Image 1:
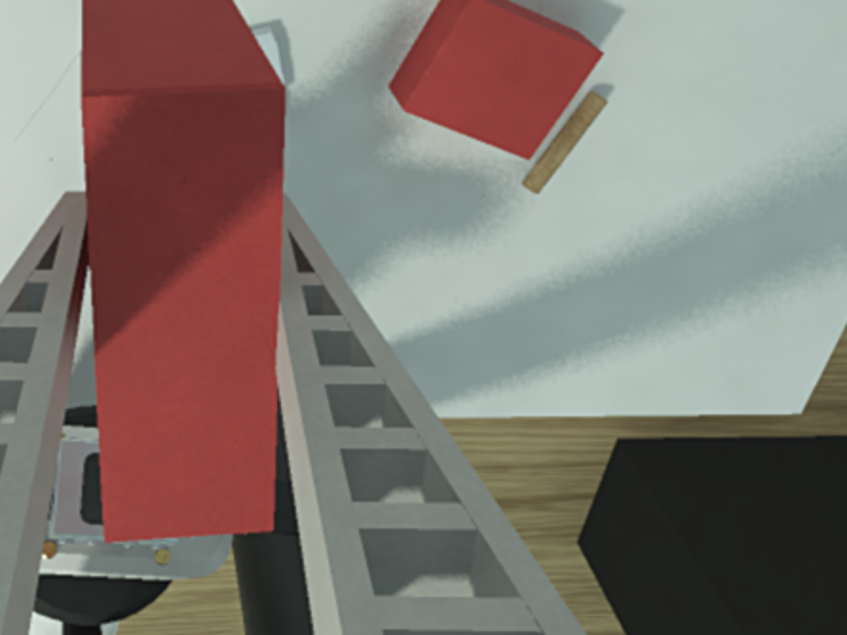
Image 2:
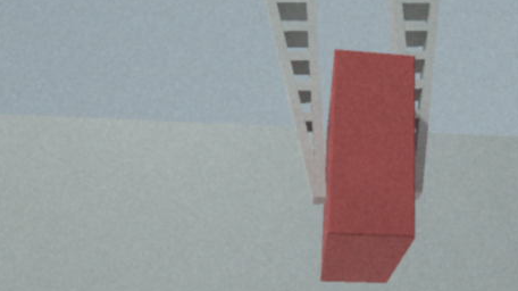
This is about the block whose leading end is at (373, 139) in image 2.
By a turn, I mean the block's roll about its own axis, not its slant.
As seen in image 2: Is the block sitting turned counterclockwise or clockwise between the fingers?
Clockwise
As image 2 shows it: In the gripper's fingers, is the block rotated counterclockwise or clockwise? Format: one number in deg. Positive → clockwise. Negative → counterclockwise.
5
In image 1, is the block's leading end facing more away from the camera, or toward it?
Away
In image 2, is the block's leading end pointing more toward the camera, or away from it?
Toward
